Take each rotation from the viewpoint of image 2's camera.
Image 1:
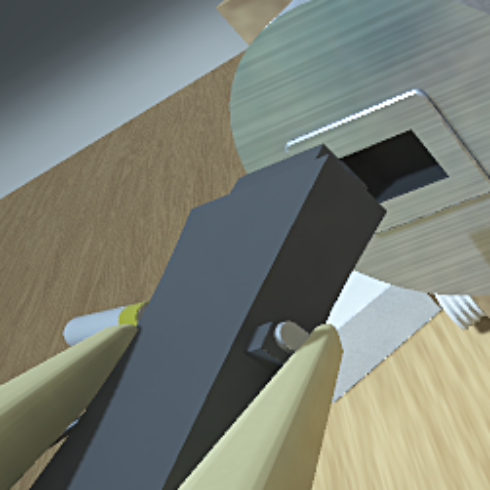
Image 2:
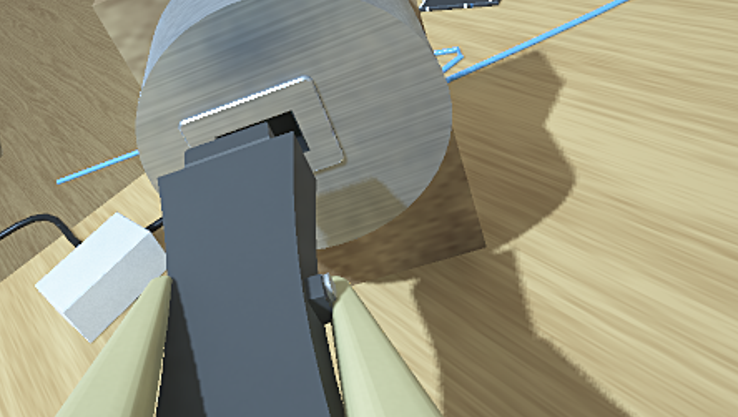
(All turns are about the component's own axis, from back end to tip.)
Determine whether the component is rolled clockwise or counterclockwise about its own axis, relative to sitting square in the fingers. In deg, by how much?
Counterclockwise, 22.3 degrees
